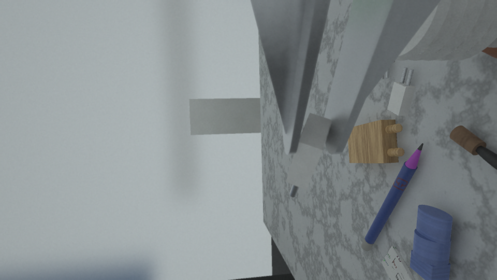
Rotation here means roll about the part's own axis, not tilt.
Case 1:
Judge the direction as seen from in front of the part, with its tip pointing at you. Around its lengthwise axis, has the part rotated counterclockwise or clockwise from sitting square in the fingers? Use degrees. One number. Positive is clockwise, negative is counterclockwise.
-24
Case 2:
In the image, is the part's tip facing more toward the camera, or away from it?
Away
